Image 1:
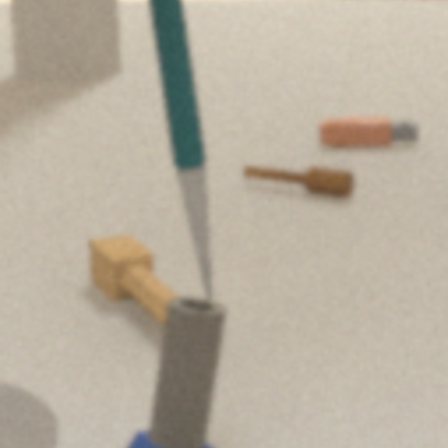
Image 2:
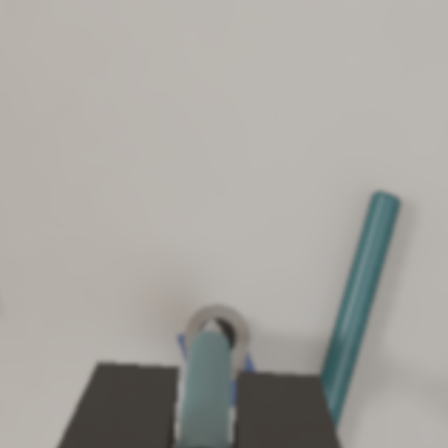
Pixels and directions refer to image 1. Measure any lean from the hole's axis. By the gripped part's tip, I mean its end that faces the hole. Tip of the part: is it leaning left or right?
Right.

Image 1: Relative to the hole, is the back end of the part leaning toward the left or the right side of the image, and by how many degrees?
Toward the left side, 16 degrees

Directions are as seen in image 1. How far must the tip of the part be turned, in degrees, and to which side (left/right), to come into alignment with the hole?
16 degrees, left

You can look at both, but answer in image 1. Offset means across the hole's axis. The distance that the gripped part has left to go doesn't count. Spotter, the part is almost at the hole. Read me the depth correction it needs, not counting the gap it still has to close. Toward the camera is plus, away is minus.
+1.4 mm

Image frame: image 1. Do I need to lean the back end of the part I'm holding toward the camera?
No.

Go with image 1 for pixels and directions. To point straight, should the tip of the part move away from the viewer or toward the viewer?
toward

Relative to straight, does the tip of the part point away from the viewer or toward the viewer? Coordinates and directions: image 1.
away

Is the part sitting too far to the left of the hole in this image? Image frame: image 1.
No

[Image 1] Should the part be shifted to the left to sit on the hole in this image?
Yes
